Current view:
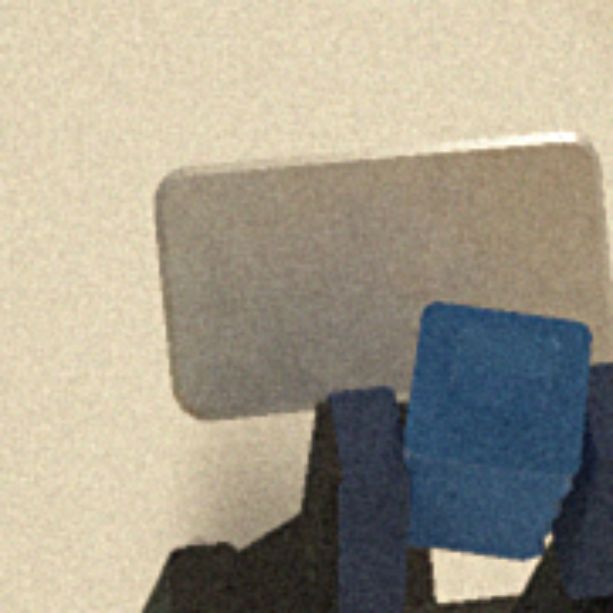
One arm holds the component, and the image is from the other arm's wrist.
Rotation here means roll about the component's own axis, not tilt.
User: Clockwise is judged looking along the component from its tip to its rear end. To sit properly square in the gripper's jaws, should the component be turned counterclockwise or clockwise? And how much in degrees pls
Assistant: counterclockwise, 16°
